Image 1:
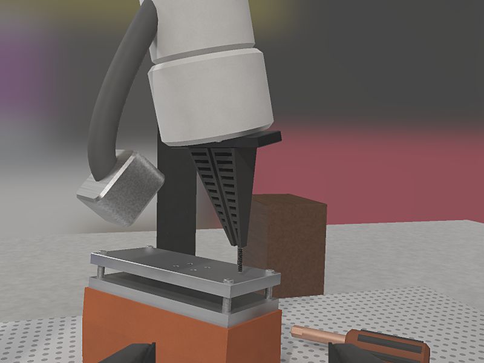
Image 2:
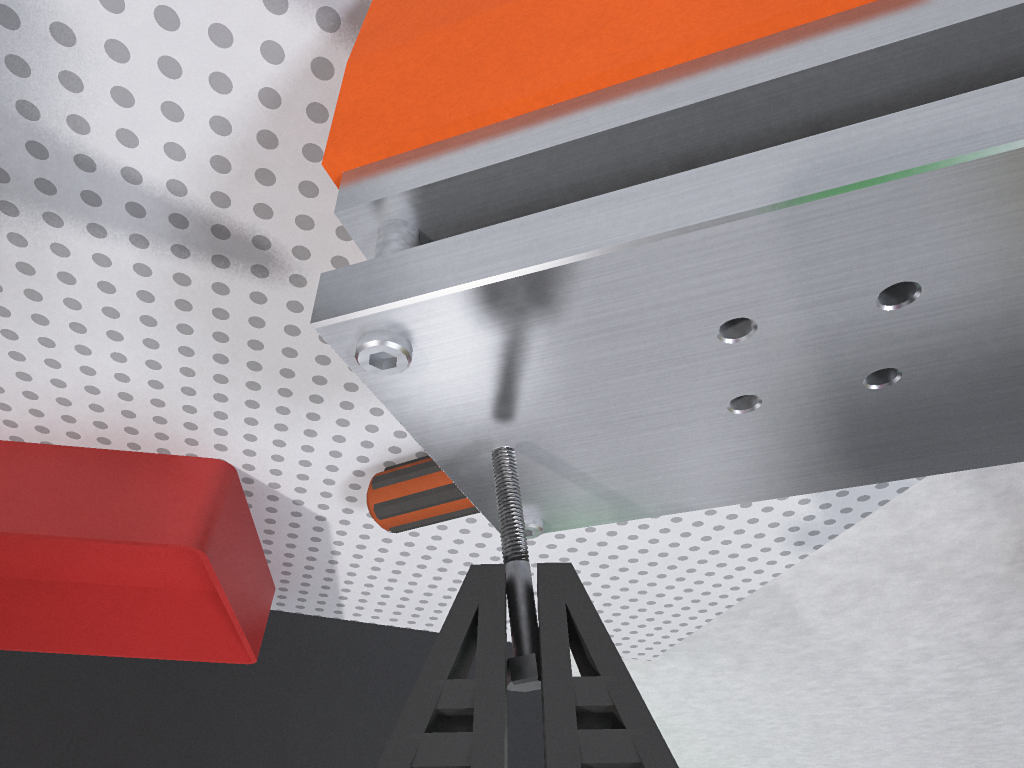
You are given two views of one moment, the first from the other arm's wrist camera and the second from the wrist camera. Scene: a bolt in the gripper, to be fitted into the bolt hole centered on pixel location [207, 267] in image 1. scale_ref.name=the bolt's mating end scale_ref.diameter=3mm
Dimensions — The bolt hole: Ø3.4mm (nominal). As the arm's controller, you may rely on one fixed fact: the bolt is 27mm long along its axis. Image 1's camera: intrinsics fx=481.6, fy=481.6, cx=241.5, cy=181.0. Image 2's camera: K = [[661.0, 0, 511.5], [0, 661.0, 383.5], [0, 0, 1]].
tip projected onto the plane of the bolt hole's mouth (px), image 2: [502, 433]
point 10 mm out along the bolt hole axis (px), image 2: [764, 480]
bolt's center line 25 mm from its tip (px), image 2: [528, 664]

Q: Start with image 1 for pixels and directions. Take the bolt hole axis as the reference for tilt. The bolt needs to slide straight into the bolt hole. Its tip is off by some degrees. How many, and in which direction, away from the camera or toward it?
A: 4.5 degrees, toward the camera.

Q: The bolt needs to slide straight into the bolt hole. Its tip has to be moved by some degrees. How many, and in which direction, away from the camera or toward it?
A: 4.5 degrees, away from the camera.
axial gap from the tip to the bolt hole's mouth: 0.3 cm
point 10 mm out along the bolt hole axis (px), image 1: [208, 252]
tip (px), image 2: [503, 450]

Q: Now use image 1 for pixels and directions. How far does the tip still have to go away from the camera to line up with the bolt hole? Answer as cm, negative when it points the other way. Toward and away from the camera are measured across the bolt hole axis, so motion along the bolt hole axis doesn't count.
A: 2.0
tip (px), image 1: [240, 271]
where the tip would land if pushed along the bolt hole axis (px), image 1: [239, 275]
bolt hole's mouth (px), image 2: [744, 404]

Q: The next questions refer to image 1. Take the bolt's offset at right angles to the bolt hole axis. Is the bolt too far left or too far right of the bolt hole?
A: right

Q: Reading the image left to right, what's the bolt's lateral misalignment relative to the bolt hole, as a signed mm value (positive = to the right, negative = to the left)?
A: +21 mm

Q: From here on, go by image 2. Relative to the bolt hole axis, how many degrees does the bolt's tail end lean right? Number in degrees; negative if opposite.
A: 5.5

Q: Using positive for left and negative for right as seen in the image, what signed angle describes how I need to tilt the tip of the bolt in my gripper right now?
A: -5.5°
